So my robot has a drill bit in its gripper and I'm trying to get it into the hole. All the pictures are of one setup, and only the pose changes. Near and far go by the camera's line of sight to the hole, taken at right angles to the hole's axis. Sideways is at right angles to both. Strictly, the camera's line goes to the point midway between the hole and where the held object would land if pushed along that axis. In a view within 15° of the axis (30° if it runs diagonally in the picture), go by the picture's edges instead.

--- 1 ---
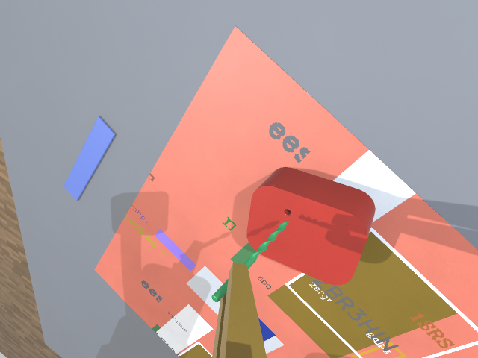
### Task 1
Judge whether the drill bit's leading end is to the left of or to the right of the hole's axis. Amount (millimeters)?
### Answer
Right, 2.6 mm
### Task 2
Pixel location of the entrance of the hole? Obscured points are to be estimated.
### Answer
[287, 212]
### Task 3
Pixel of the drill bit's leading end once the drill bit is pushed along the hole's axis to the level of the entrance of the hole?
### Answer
[292, 214]
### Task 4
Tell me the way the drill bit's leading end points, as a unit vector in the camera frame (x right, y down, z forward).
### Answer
[0.60, -0.45, 0.66]

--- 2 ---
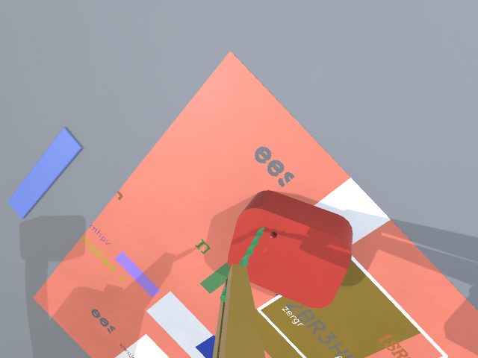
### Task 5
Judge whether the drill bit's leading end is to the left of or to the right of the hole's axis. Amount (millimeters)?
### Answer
Left, 6.3 mm
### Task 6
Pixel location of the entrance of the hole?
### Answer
[273, 235]
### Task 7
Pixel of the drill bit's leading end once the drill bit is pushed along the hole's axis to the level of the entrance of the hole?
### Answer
[262, 228]
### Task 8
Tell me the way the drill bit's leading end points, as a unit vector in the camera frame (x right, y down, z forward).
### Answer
[0.32, -0.36, 0.88]

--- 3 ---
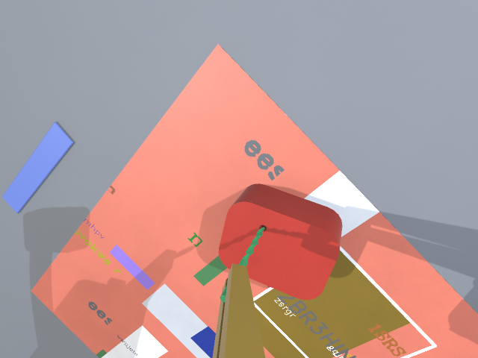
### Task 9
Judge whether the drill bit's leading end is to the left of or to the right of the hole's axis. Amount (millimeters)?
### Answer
0.0 mm
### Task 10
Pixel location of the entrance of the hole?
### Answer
[262, 228]
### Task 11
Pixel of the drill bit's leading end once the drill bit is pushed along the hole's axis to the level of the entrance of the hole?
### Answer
[262, 228]
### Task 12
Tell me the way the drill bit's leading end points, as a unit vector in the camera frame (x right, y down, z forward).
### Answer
[0.32, -0.36, 0.88]

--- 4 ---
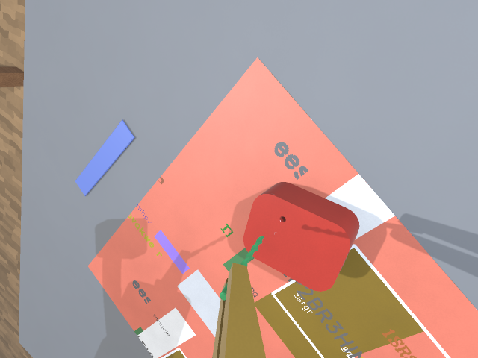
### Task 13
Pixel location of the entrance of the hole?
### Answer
[282, 219]
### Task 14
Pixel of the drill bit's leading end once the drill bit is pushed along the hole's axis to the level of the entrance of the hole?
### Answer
[280, 220]
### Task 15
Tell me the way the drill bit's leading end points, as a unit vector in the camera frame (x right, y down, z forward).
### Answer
[0.33, -0.25, 0.91]

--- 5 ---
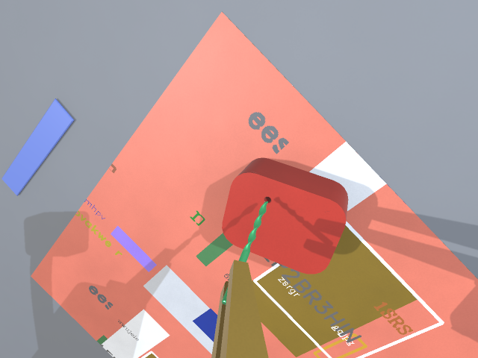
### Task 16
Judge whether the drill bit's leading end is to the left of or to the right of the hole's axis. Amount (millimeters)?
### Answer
Right, 0.8 mm
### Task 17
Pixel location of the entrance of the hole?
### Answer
[267, 200]
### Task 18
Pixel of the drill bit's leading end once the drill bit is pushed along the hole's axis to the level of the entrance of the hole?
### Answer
[269, 197]
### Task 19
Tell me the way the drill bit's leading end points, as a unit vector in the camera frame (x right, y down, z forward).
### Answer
[0.33, -0.66, 0.67]

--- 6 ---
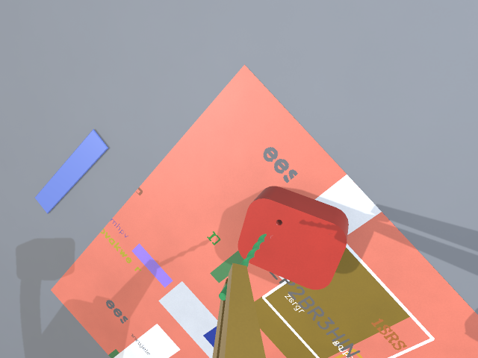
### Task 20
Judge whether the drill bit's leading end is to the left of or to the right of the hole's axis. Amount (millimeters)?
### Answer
Left, 3.1 mm
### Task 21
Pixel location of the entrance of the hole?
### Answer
[279, 222]
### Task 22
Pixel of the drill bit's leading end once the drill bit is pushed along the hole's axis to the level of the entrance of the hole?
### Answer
[276, 217]
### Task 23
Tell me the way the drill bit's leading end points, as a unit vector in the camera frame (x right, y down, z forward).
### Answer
[0.35, -0.27, 0.90]

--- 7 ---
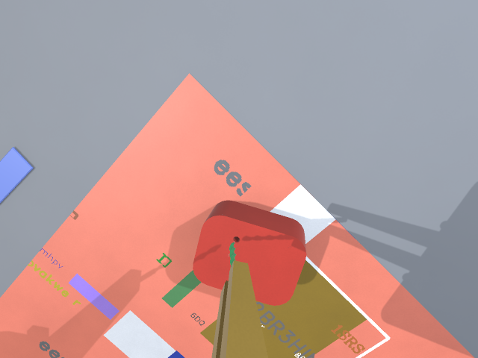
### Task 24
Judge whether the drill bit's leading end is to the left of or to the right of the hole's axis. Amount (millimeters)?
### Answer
Left, 1.2 mm
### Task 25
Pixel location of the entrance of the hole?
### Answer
[236, 239]
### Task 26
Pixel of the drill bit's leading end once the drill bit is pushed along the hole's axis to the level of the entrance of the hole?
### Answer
[234, 237]
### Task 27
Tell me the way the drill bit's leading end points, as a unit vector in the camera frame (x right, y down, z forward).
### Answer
[-0.05, -0.17, 0.98]
